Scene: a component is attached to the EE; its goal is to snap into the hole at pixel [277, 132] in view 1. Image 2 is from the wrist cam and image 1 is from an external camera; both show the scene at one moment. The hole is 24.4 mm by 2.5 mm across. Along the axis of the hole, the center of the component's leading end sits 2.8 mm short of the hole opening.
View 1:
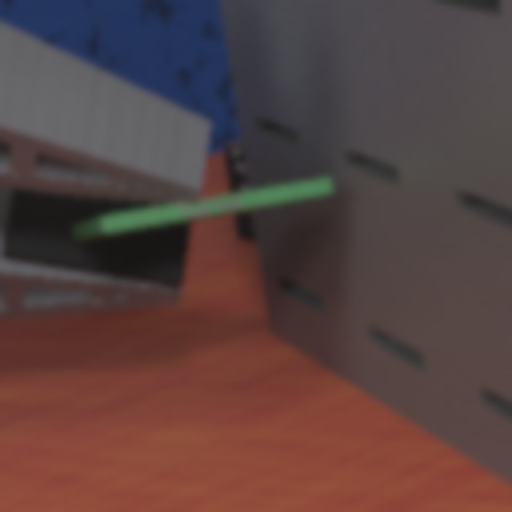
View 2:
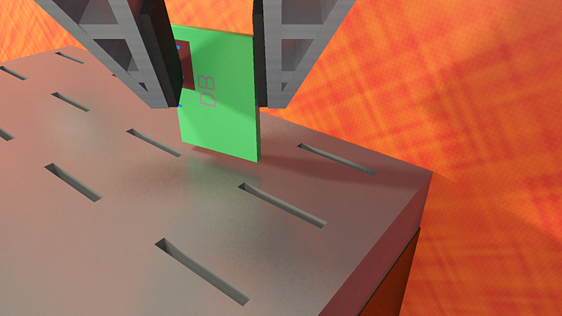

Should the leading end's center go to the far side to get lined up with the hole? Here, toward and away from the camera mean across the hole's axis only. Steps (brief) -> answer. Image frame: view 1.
View 1: leading end at [310, 191], hole at [277, 132]
View 2: leading end at [220, 150], hole at [279, 203]
Let g be the gap along the axis, d the offset away from view 1's camera, and s the offset downward in view 1
s ≈ 9.1 mm
In view 1 it looks -3.1 mm out along the axis: 0.97 g + 0.25 d = -3.1
In view 2 it looks -16.0 mm across the axis (right is positive): 0.87 d + 0.49 s = -16.0
Solving: g = 2.9 mm, d = -23.5 mm
Final answer: Yes

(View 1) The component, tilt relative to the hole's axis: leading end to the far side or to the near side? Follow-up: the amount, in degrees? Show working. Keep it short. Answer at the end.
If it were straight, the component would be seen about 75° from end-on
It's seen about 75° from end-on
Its rear end leans 75 - 75 = 0°
Final answer: 0°

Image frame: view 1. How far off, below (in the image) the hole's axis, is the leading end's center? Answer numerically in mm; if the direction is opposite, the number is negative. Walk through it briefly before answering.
Leading end at [310, 191], hole at [277, 132]
Gap along the axis ≈ 2.8 mm
Pushed straight in, it lands at [329, 187]
Its miss has a component of 63.4 px toward the bottom of the picture
Scale that way ≈ 6.98 px/mm
Offset = 63.4 / 6.98 = 9.1 mm
Final answer: +9.1

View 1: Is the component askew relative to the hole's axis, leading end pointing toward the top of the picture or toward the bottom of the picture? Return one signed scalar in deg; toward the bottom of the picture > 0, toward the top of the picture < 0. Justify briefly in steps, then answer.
Leading end at [310, 191]
30 mm back along its center line: [102, 227]
If it were straight, that would be at [102, 227]
The difference has a component of 0.0 px toward the top of the picture
At about 7.36 px/mm, that's 0.0 / 7.36 = 0.0 mm
Its rear end leans asin(0.0 / 30) = 0° that way
Final answer: 0

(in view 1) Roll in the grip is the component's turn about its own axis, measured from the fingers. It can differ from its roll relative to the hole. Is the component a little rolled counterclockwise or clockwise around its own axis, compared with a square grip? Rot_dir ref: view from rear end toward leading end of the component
Clockwise

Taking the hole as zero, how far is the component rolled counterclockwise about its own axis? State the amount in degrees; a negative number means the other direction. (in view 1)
+11

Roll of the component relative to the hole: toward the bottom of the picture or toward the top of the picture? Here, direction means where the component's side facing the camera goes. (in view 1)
Up
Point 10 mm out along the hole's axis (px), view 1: [212, 143]
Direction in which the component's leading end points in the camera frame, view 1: [0.92, -0.21, 0.33]
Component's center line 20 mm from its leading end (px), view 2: [213, 79]
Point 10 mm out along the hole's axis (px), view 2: [279, 167]
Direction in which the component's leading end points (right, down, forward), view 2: [0.00, 0.84, 0.53]
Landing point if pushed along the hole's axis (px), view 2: [221, 159]

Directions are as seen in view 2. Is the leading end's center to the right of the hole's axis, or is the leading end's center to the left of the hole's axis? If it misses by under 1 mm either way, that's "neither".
Left

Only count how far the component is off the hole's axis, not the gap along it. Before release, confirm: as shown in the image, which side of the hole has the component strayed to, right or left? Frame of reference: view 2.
Left
